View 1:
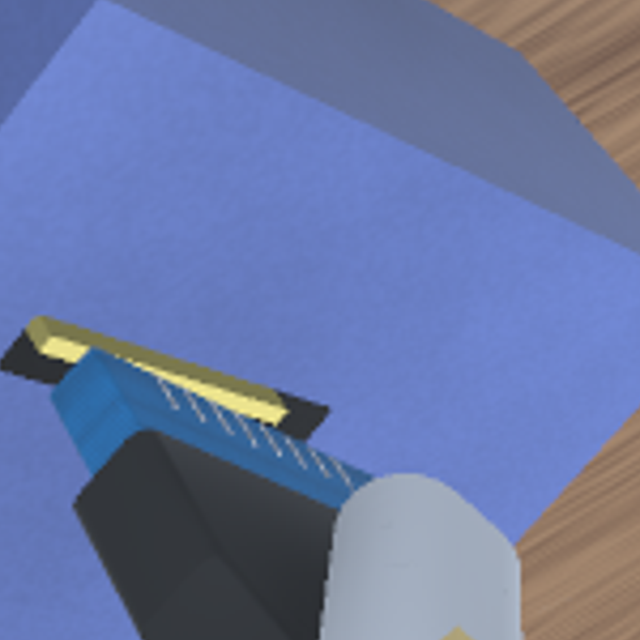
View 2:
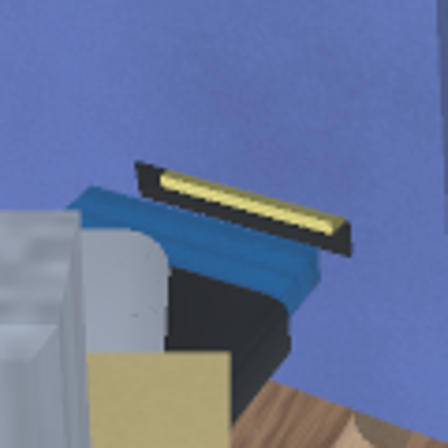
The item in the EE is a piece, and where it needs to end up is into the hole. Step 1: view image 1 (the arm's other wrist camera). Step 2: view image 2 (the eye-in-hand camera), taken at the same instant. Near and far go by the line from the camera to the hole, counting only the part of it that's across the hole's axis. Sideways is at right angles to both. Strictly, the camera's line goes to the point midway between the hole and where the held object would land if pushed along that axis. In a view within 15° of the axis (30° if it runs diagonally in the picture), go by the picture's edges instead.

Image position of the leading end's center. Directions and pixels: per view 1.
(223, 440)

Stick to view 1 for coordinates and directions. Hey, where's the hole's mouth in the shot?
(174, 390)

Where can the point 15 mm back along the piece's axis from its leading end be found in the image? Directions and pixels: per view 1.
(310, 582)

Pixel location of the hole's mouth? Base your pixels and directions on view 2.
(238, 207)

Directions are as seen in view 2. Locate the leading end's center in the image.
(201, 231)

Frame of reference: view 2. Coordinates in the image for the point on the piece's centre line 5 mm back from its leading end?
(178, 256)

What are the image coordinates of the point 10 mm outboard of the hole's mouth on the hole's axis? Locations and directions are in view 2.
(185, 251)

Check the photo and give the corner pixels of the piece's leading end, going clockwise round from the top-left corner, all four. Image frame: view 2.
(89, 183), (320, 246), (321, 283), (94, 217)

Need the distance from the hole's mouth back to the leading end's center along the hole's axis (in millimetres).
5 mm

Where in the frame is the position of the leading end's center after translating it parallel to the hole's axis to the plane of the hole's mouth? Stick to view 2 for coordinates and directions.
(230, 208)

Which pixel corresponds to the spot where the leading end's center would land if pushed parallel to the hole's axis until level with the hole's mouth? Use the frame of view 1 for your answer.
(191, 389)

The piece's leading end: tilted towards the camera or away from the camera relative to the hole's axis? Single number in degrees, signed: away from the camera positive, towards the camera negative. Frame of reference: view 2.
3

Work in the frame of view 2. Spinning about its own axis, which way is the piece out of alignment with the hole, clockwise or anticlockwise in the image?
It's out clockwise.

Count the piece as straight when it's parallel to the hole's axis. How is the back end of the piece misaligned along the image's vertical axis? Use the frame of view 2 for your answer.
Tilted down

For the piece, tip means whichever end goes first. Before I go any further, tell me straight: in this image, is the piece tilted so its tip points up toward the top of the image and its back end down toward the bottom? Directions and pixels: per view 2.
Yes

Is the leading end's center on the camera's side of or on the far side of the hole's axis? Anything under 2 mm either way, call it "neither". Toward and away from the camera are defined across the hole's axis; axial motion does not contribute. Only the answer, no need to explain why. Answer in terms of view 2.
neither

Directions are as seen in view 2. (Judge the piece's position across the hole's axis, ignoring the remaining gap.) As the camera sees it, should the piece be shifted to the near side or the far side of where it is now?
the near side
